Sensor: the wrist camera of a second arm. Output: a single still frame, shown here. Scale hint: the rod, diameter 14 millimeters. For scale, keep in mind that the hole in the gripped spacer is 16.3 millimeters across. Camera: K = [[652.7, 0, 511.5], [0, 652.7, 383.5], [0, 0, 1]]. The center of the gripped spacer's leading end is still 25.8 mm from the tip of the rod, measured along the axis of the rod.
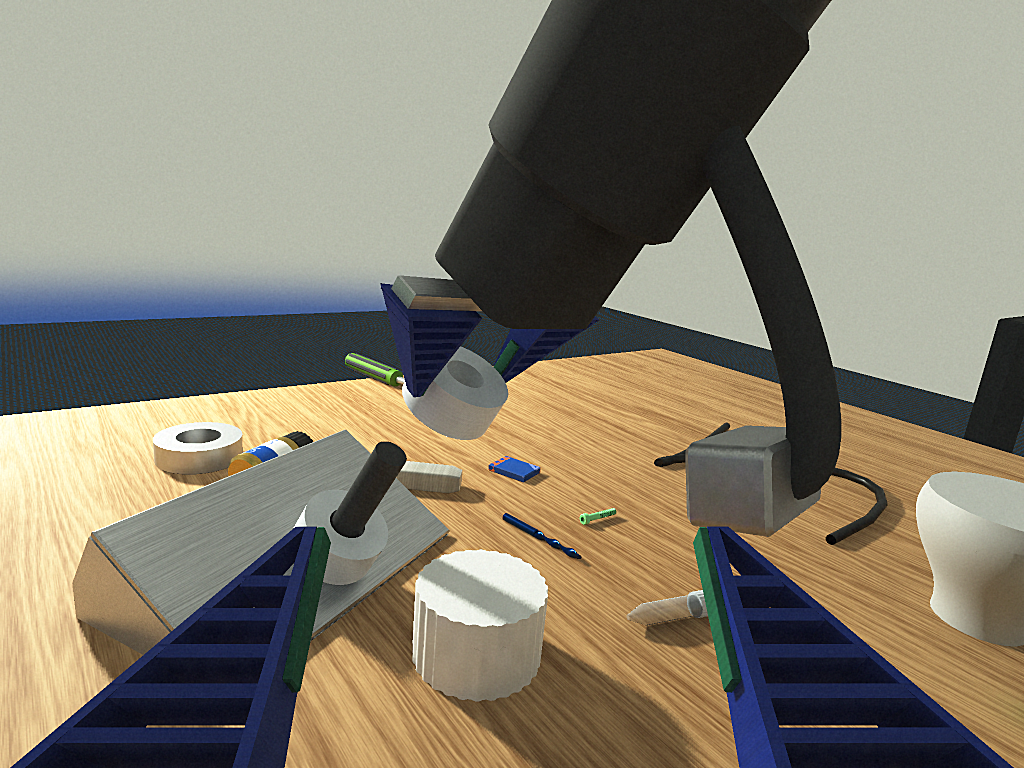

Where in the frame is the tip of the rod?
(391, 453)
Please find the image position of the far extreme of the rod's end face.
(396, 445)
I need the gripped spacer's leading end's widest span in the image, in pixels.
95
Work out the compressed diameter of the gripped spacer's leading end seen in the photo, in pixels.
51
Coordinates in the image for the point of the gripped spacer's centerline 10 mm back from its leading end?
(456, 388)
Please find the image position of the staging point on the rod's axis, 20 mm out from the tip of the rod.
(413, 418)
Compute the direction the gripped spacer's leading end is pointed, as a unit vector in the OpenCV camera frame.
[-0.49, 0.74, 0.47]
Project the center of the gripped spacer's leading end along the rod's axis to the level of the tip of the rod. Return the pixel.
(417, 450)
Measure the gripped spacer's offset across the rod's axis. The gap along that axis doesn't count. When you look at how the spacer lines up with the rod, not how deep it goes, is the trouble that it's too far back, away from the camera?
Yes
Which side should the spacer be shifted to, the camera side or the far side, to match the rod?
The camera side, 12 mm.
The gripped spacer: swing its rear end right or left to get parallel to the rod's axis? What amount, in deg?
1 degree right
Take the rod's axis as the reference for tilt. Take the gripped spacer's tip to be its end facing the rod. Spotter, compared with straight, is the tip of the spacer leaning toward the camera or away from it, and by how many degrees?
Away from the camera, 2°
